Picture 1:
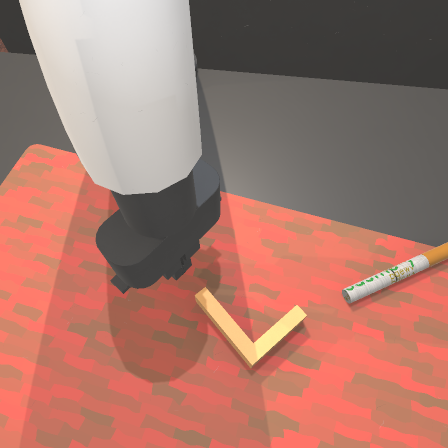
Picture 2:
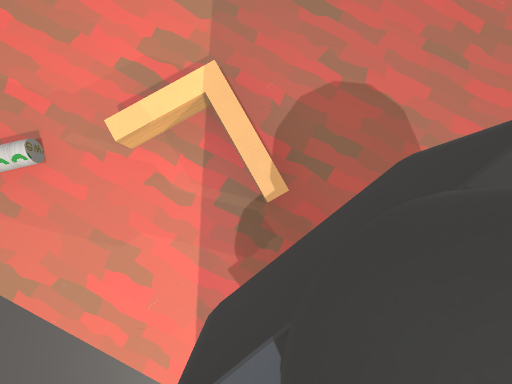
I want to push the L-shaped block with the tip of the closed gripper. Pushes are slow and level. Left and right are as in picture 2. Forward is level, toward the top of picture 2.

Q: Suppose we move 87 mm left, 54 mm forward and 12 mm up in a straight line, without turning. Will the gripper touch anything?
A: Yes
